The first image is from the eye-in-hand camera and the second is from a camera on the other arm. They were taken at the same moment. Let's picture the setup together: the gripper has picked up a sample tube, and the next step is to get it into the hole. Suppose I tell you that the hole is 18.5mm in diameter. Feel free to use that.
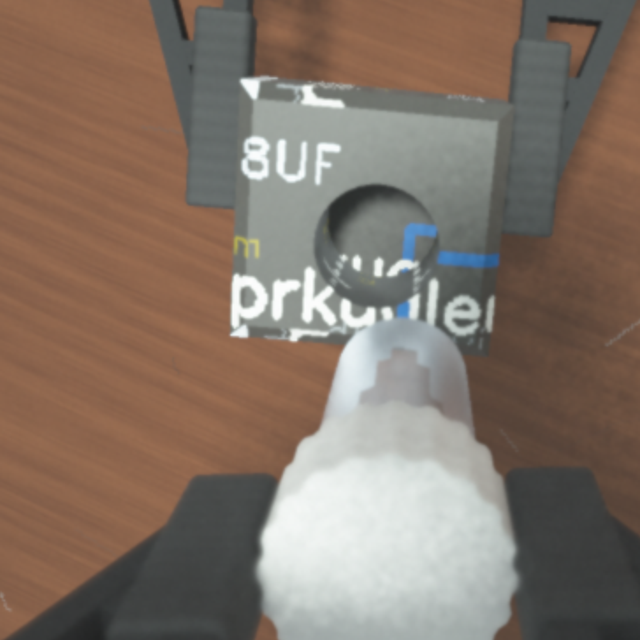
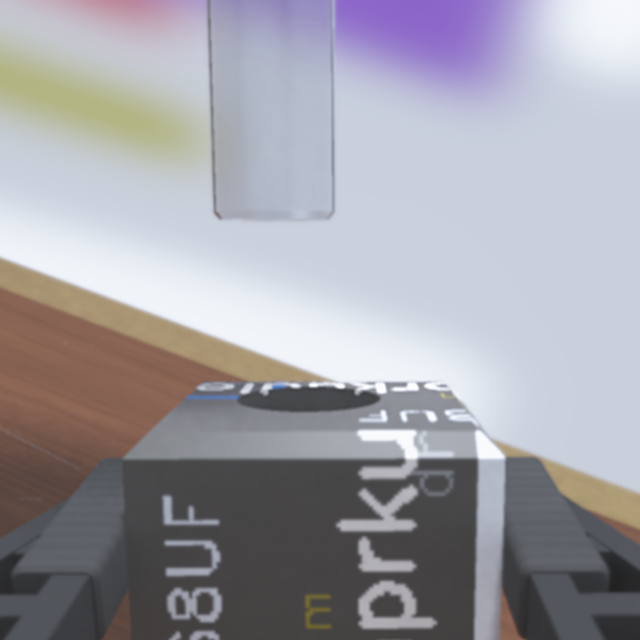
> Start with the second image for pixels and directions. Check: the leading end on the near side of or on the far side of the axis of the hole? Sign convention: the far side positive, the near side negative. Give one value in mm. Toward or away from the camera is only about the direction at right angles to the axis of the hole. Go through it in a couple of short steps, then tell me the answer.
Leading end at (274, 220), hole at (309, 398)
Gap along the axis ≈ 22.9 mm
Pushed straight in, it lands at (277, 382)
Its miss has a component of 16.6 px to the far side
Scale that way ≈ 1.23 px/mm
Offset = 16.6 / 1.23 = 13.5 mm
Final answer: 13.5

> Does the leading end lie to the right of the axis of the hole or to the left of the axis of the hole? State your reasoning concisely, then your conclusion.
Leading end at (274, 220), hole at (309, 398)
Gap along the axis ≈ 22.9 mm
Pushed straight in, it lands at (277, 382)
Its miss has a component of 31.1 px left
Scale that way ≈ 7.35 px/mm
Offset = 31.1 / 7.35 = 4.2 mm
Final answer: Left

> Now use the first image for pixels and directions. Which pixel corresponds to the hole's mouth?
(376, 247)

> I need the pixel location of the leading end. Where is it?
(401, 379)

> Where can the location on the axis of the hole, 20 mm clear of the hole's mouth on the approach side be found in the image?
(370, 272)

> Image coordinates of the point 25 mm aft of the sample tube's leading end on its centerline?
(397, 442)

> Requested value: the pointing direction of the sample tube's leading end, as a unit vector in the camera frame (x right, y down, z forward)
[-0.03, -0.27, 0.96]

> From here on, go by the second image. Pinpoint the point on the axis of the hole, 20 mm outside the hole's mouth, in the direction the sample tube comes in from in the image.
(307, 240)

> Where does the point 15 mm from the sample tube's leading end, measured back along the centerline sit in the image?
(272, 107)

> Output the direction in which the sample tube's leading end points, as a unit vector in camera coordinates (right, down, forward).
[0.00, 0.99, 0.17]

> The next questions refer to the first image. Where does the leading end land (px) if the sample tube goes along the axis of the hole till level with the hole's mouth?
(404, 336)

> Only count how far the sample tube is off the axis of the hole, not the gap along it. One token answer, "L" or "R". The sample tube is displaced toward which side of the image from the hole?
R
